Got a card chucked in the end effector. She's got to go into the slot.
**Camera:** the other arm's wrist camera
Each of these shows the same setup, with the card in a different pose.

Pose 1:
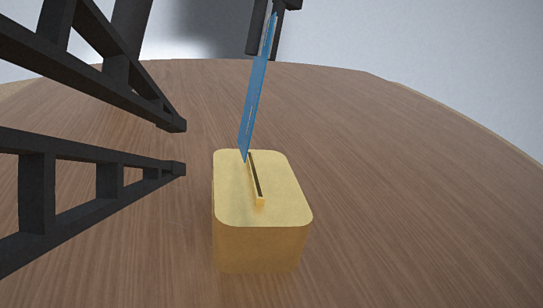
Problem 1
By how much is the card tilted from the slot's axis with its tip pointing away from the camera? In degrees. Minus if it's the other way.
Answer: -13
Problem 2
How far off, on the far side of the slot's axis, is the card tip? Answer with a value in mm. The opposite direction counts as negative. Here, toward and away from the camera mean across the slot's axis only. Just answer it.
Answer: 11.2
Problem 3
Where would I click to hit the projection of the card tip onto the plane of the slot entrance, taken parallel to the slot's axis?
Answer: (239, 161)
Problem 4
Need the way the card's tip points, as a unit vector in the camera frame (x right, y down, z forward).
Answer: [-0.18, 0.92, 0.34]
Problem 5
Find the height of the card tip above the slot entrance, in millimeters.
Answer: 7.8 mm

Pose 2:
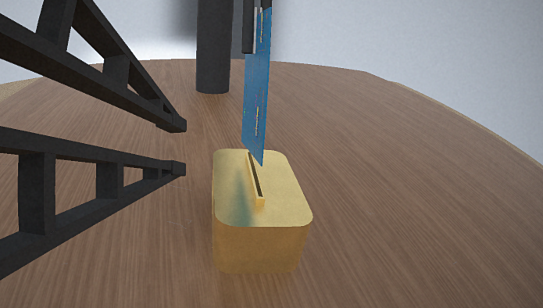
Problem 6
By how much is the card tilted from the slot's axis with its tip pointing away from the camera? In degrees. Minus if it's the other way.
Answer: -9
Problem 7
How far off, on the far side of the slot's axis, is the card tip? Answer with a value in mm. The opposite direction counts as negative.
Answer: 7.7
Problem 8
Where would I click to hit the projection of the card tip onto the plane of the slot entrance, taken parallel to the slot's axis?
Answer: (249, 165)
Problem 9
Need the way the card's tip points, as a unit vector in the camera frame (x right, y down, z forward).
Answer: [-0.03, 0.92, 0.38]
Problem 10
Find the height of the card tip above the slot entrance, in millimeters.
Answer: 9.3 mm

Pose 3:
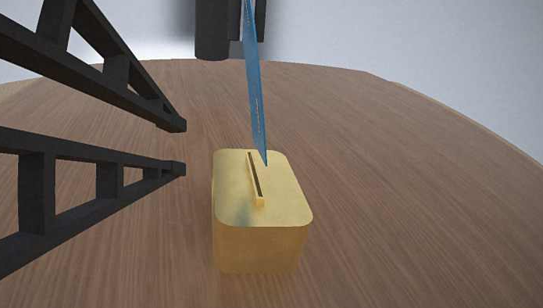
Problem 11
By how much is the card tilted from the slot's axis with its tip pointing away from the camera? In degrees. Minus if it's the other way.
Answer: -9
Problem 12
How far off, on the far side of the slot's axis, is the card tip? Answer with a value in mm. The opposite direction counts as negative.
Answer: -10.1
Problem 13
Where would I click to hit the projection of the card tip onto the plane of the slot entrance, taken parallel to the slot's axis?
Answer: (255, 179)
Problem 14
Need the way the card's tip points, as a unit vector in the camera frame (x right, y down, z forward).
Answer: [0.12, 0.92, 0.36]
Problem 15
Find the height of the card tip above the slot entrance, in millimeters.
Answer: 19.0 mm

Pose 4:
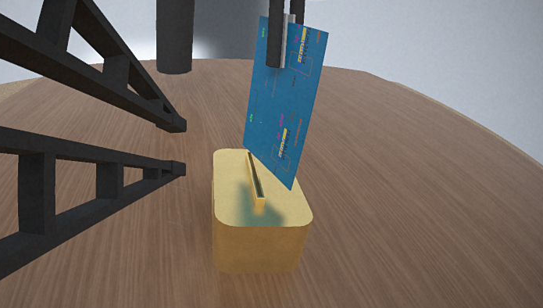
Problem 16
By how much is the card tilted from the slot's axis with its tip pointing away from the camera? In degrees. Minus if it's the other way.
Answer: 4
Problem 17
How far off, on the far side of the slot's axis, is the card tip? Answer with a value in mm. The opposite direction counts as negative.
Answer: -1.1
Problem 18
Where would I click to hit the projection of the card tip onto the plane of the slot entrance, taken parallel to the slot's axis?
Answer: (263, 173)
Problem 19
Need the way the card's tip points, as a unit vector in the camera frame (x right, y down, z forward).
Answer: [-0.08, 0.81, 0.59]
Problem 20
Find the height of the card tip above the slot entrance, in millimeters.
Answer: 5.8 mm

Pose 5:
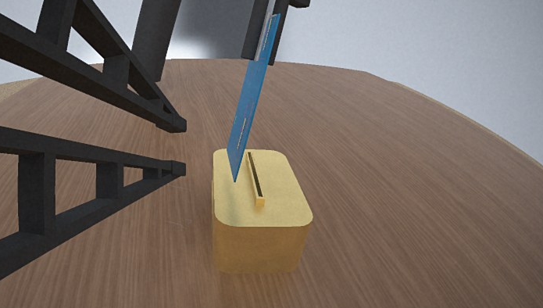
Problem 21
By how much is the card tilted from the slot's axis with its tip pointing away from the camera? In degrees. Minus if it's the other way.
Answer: -9
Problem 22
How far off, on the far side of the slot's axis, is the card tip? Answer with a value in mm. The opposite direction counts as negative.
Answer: -7.4
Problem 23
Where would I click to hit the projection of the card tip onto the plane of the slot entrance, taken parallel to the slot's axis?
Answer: (229, 175)
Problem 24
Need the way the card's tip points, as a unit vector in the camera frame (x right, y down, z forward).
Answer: [-0.22, 0.89, 0.39]
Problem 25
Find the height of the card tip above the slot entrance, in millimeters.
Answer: 7.7 mm

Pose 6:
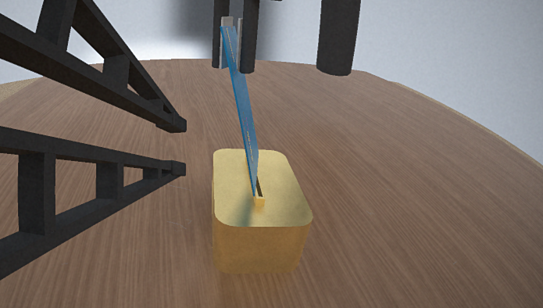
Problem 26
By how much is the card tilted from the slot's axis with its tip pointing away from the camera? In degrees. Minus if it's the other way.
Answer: -1
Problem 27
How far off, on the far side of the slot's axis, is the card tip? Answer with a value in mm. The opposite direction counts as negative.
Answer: -6.3
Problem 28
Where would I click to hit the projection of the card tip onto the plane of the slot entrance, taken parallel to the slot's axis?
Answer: (255, 176)
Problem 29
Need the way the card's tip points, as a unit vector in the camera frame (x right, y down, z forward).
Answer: [0.21, 0.86, 0.47]
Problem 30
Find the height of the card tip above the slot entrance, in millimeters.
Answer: 3.3 mm

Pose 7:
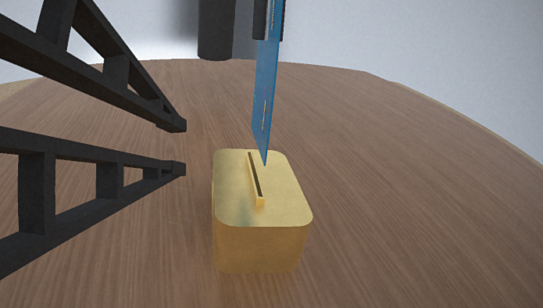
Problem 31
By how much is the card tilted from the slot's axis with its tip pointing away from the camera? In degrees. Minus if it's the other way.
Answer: 0
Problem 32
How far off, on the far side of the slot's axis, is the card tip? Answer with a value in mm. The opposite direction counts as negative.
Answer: 0.0
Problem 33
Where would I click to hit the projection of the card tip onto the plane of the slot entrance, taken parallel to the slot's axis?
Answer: (254, 171)
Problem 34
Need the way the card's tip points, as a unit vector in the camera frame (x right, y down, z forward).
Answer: [-0.03, 0.85, 0.53]
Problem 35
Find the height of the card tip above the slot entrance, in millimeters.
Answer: 18.7 mm

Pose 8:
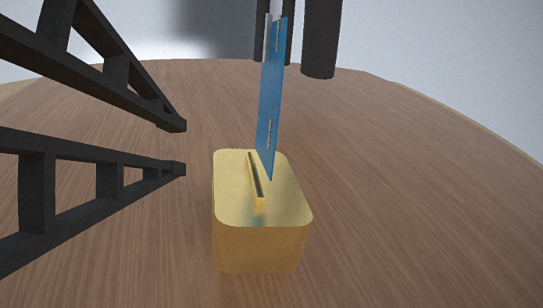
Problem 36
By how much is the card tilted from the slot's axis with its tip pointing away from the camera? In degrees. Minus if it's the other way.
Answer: -6
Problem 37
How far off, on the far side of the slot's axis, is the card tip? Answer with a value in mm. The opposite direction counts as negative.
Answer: 2.8
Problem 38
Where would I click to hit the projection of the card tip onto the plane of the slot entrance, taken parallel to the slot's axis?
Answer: (261, 170)
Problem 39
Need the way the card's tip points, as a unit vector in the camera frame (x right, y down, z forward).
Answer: [-0.04, 0.90, 0.44]
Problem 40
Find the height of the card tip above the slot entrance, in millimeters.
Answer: 5.6 mm
